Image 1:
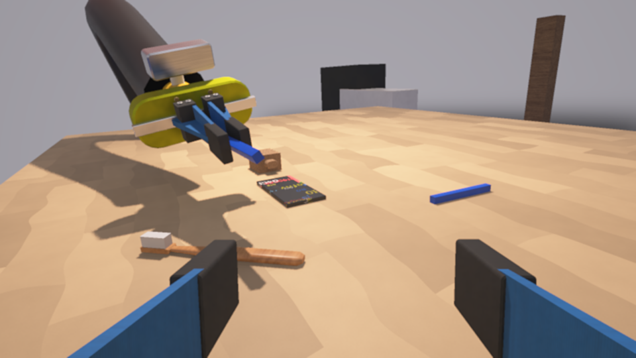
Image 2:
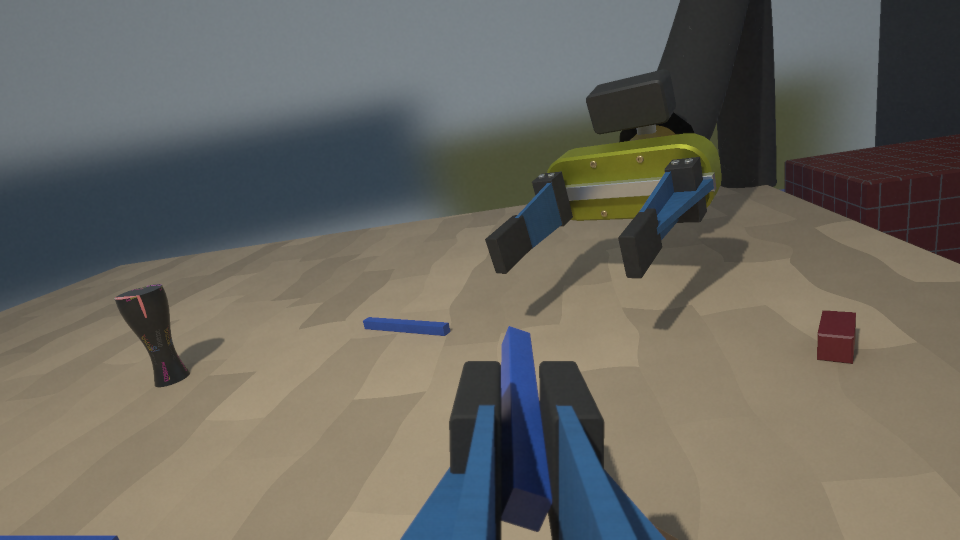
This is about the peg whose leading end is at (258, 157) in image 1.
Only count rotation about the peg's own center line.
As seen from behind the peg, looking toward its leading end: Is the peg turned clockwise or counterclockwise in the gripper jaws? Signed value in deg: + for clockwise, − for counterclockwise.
20.1
